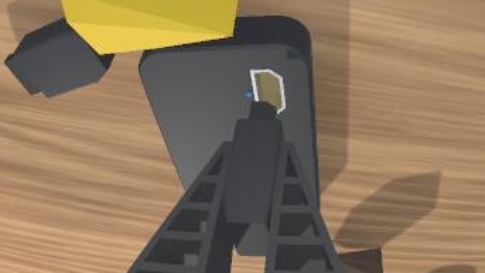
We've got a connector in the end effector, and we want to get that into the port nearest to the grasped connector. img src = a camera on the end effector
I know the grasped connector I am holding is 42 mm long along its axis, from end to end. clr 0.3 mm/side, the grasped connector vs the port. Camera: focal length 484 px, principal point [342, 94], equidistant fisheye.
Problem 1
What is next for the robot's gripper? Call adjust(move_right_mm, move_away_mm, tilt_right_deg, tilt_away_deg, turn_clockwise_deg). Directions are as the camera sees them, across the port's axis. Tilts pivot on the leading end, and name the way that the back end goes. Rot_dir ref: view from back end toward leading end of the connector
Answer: adjust(-0.2, 0.2, 2, -1, 0)

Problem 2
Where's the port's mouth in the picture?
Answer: [269, 93]

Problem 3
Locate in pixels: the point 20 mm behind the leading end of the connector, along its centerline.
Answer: [259, 173]

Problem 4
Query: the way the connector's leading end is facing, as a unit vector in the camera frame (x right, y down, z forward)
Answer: [0.00, -0.70, 0.72]

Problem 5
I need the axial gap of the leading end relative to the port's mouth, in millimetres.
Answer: 12.4

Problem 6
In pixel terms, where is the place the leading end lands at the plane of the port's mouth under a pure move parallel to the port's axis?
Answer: [269, 93]

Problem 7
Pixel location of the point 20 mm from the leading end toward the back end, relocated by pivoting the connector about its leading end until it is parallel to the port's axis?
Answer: [262, 172]
